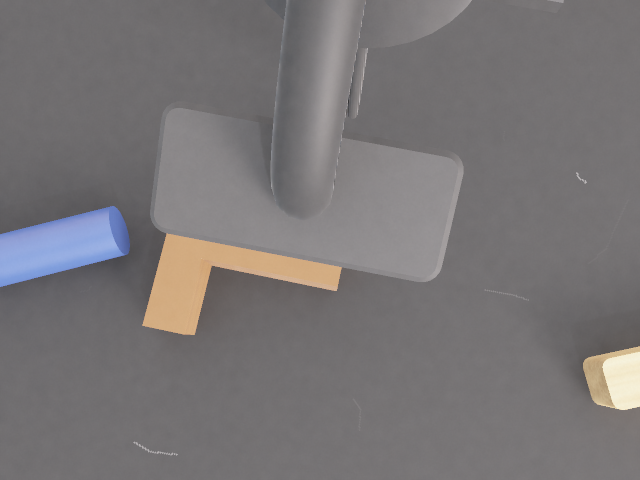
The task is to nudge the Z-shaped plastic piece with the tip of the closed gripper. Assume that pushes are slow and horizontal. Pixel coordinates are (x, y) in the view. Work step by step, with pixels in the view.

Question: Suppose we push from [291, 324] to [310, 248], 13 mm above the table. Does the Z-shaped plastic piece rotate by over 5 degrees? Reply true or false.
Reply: Center of mass: [256, 252]
Looking along the push, its line passes 26 mm right of the center of mass.
Pushing on the right turns it counterclockwise.
Answer: true
